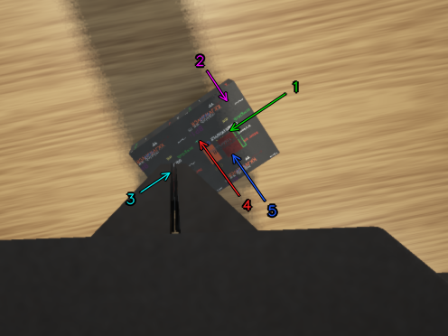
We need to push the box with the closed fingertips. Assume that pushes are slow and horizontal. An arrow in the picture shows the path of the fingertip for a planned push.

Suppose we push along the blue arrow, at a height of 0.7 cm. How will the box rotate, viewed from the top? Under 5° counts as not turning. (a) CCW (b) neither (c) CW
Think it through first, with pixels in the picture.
The push goes from (264, 200) to (233, 155).
In the picture, it goes mostly up.
The center of mass is at (203, 149).
The push's line passes right of the center of mass.
Pushing up, right of the center of mass, turns it counterclockwise.
Answer: a
